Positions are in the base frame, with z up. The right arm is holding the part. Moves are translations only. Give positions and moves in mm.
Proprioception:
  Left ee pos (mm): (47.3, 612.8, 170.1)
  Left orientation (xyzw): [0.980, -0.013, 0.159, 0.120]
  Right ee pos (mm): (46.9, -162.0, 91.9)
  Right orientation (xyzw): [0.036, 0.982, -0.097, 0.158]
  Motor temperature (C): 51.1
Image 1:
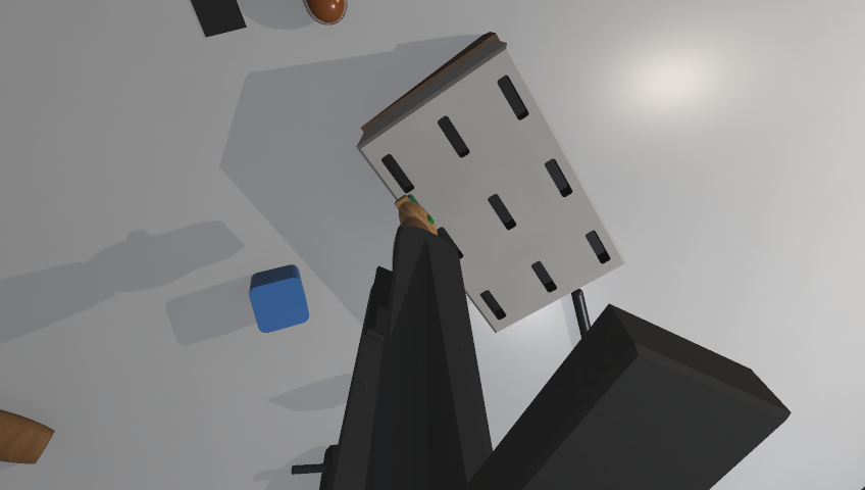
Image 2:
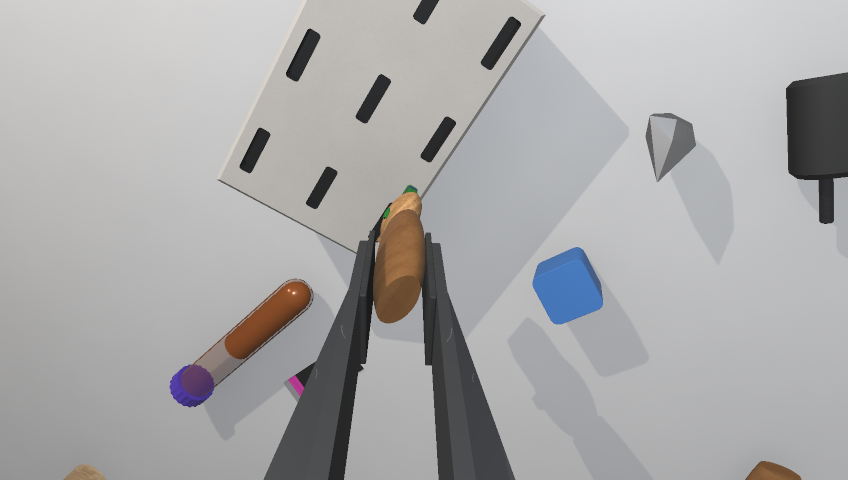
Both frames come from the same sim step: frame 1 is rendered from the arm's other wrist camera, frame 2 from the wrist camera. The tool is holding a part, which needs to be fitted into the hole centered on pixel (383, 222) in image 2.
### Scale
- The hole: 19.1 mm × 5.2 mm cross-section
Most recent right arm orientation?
[0.036, 0.982, -0.097, 0.158]
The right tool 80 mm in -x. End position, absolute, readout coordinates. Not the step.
(-33.1, -162.0, 91.9)
